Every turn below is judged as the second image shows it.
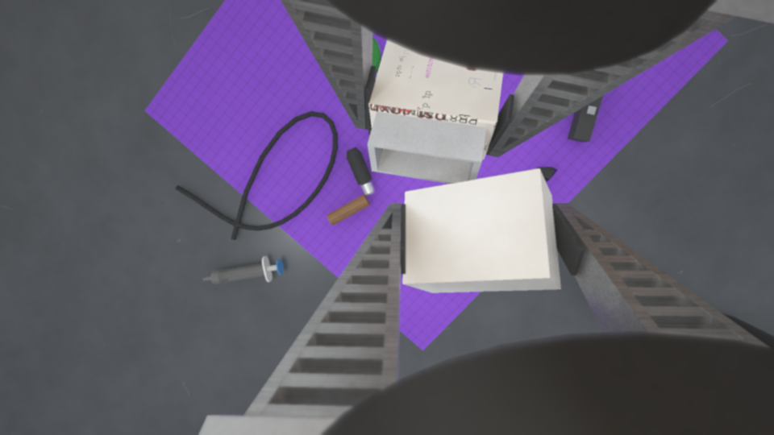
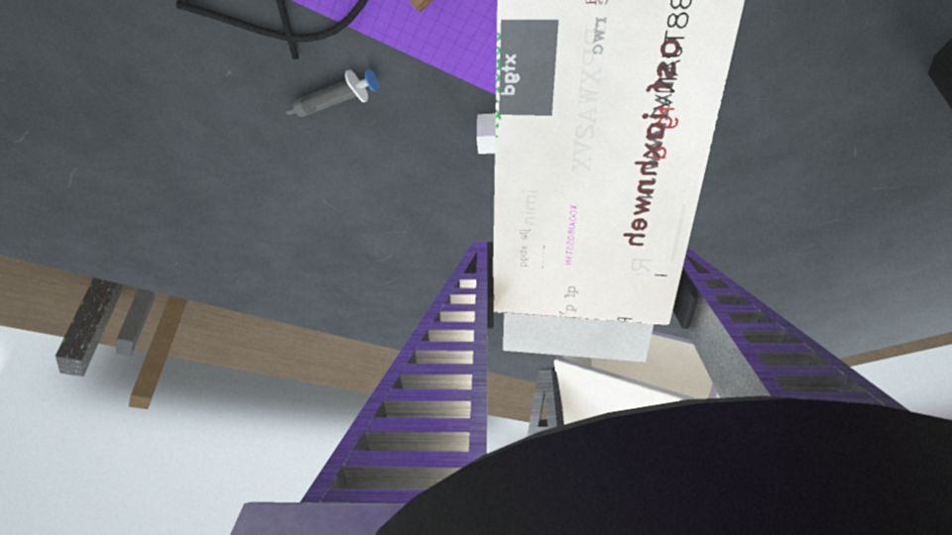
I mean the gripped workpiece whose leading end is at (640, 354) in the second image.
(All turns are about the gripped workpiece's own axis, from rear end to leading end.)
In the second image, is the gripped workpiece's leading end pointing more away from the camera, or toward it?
toward
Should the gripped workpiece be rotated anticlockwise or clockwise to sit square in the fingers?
anticlockwise
